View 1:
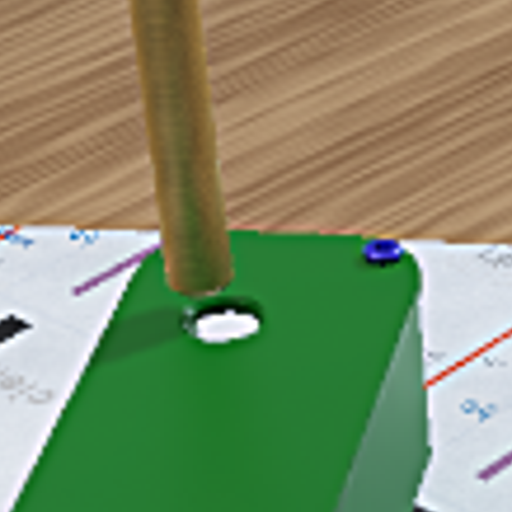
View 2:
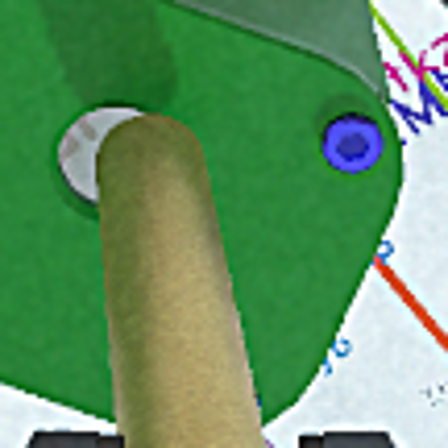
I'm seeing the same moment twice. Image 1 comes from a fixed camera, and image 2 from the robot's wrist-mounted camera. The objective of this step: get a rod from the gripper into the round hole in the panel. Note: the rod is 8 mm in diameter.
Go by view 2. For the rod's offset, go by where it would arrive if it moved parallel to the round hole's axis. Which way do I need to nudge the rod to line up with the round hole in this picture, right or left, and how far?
Left, 2.3 mm

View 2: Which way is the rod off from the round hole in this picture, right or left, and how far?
Right, 2.3 mm

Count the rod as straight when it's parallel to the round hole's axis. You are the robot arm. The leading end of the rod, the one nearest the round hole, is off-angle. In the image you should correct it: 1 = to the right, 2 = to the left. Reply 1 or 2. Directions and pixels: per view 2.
1

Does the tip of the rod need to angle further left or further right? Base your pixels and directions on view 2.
Further right

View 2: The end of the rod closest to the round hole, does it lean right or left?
It leans left.

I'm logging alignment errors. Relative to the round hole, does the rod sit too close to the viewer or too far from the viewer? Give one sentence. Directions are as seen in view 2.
It sits too close to the viewer.
